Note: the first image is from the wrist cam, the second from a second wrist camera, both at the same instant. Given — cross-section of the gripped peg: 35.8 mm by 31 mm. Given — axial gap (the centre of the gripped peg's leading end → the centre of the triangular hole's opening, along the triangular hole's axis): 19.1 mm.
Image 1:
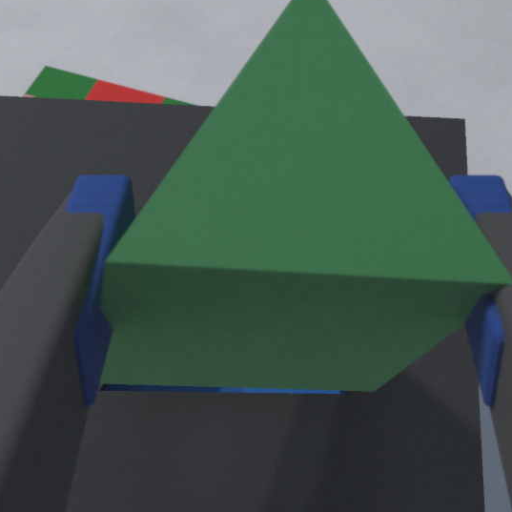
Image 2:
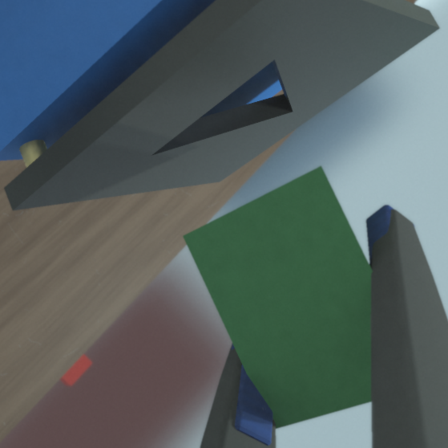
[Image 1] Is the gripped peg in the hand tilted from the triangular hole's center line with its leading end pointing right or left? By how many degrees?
left, 5°

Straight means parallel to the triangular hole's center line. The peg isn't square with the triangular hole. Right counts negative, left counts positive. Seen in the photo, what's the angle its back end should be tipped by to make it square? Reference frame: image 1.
5°

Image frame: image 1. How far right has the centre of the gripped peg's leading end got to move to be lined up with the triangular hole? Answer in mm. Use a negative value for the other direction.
-0.2

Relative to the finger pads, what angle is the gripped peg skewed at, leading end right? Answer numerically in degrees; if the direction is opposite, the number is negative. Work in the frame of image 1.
-13

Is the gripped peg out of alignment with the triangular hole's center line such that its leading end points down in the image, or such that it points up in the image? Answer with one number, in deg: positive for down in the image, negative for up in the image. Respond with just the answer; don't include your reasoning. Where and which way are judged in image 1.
7

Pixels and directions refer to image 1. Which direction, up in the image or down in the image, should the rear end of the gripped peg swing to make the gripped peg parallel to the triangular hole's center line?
down

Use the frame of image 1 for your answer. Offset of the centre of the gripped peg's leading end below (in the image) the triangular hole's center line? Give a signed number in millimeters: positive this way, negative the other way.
1.7

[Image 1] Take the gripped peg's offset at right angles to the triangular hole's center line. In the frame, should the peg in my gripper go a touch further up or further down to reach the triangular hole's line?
up
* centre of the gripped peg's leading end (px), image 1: (237, 309)
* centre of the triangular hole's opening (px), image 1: (227, 321)
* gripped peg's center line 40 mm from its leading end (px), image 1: (309, 176)
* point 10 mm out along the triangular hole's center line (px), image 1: (231, 309)
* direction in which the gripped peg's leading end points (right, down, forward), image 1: [-0.22, 0.37, 0.90]
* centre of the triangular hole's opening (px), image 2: (240, 111)
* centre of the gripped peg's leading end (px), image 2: (274, 191)
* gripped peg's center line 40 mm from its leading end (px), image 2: (360, 371)
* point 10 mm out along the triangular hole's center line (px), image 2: (260, 151)
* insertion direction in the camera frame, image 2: [-0.45, -0.87, 0.22]
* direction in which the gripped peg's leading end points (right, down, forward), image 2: [-0.44, -0.90, 0.07]
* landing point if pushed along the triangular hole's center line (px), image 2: (235, 111)
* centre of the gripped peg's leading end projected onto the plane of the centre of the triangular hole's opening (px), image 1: (228, 332)
